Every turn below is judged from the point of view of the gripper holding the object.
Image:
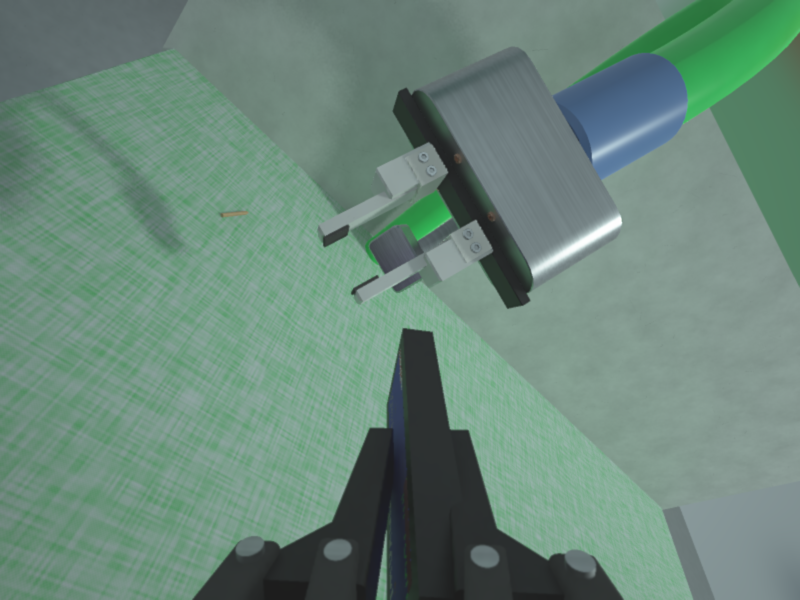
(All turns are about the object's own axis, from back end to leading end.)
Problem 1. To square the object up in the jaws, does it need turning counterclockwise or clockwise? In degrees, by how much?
11.8° counterclockwise

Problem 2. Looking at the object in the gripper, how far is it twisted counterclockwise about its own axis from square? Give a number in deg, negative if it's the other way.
-11.8
